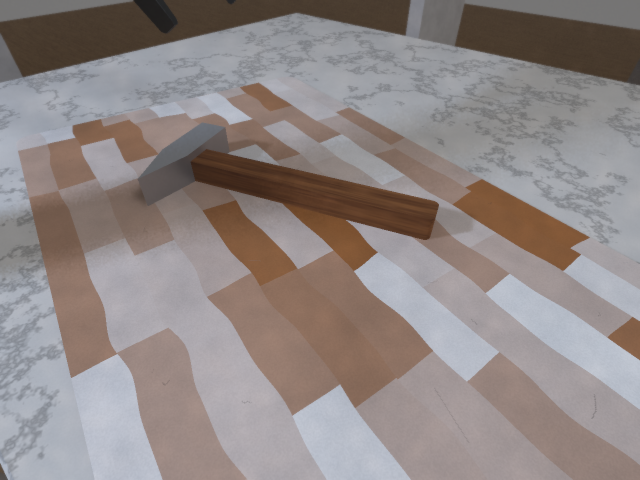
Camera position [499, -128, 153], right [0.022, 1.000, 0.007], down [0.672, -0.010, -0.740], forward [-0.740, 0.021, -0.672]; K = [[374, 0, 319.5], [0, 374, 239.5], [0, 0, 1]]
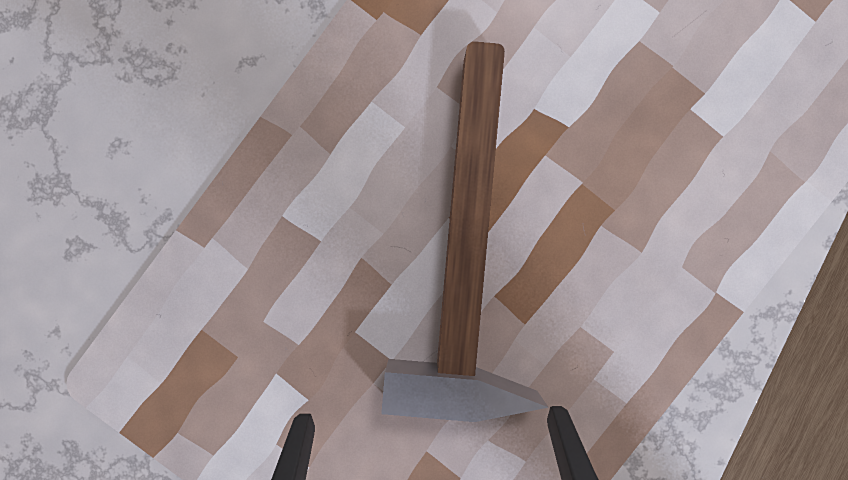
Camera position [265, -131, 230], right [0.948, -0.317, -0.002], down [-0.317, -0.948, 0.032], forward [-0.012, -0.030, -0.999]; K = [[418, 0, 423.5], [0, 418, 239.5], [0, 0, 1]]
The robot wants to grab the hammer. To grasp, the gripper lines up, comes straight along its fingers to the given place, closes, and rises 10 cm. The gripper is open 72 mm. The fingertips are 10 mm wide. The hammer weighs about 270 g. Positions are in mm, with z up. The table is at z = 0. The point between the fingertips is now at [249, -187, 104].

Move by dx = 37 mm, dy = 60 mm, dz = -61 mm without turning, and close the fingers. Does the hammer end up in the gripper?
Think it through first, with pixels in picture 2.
Open fingertips: [383, 205] and [545, 200]
Their height above the table: 43 mm
Way in: clear.
Between the pads: nothing. They close 30 mm short of it.
Answer: No.
